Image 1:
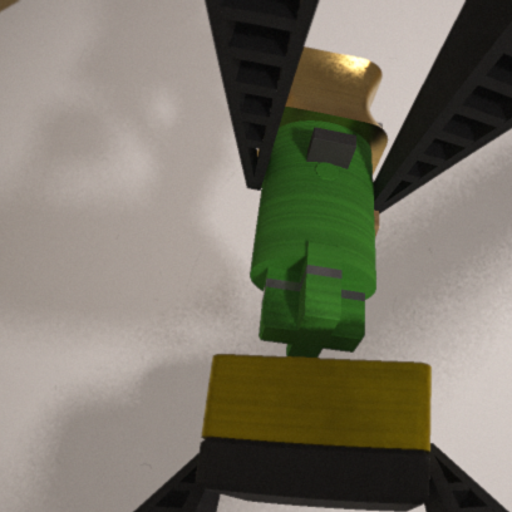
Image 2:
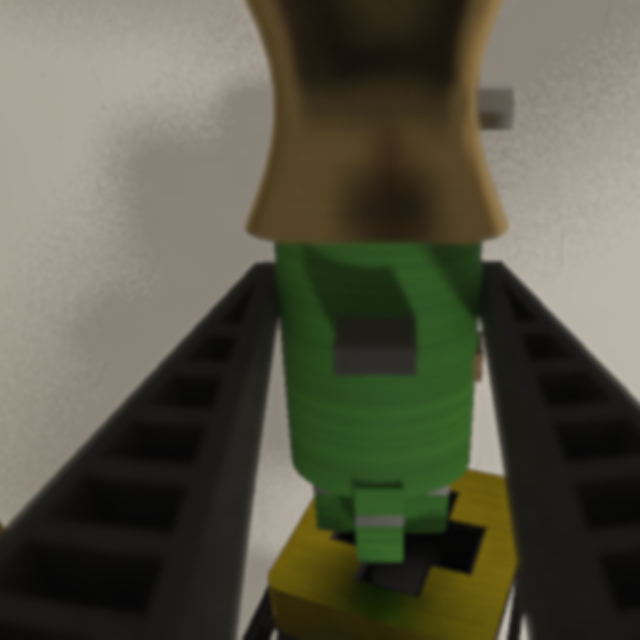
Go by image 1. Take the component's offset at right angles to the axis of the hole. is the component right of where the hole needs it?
no
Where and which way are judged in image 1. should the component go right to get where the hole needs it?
yes
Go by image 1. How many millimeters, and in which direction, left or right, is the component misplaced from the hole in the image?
4 mm, left
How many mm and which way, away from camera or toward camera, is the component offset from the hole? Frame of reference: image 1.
5 mm toward the camera.
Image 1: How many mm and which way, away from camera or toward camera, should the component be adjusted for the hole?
5 mm away from the camera.
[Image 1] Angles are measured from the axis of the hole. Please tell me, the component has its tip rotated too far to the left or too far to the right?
Too far to the right.
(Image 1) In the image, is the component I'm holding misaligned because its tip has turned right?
Yes
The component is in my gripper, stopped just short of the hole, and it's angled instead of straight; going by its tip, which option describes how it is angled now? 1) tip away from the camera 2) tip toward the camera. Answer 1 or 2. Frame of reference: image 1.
2
